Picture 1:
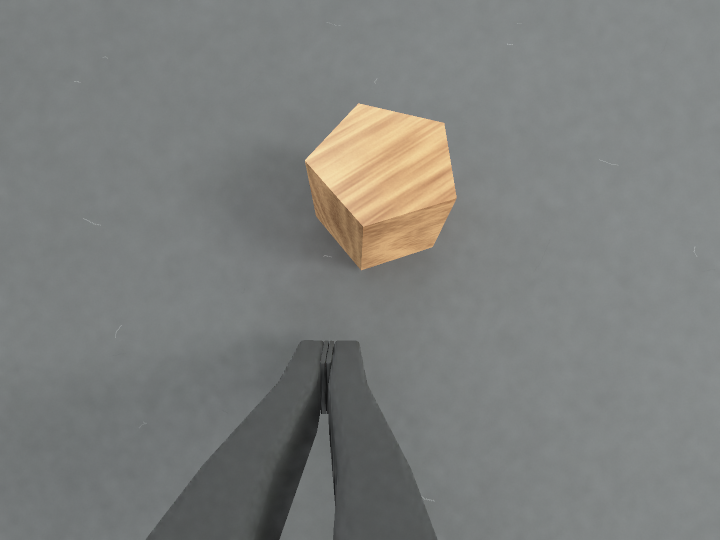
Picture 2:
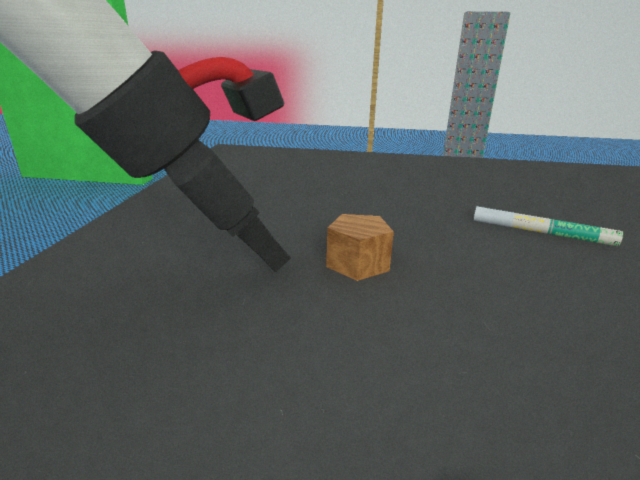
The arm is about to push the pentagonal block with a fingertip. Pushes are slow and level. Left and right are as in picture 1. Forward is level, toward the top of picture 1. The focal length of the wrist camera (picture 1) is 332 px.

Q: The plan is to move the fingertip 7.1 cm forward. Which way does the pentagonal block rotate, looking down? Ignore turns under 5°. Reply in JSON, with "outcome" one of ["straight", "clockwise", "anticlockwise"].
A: {"outcome": "clockwise"}
